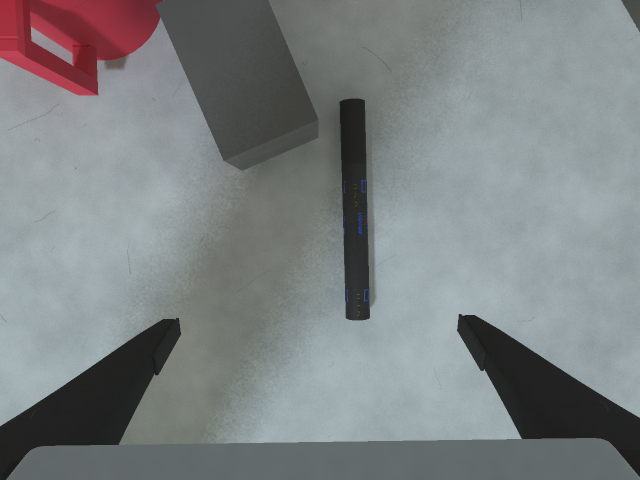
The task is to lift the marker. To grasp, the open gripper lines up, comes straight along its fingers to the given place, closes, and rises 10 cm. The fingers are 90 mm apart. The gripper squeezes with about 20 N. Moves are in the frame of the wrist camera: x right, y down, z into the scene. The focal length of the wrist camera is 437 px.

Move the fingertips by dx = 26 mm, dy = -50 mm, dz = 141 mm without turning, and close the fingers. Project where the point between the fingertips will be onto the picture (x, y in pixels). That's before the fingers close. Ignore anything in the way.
[359, 205]

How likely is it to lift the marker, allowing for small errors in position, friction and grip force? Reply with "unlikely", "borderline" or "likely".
likely
